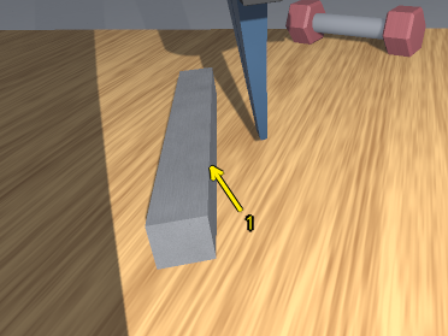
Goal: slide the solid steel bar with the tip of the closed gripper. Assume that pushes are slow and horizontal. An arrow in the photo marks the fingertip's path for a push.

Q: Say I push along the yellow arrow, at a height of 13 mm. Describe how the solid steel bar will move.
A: It slides along with almost no turn.
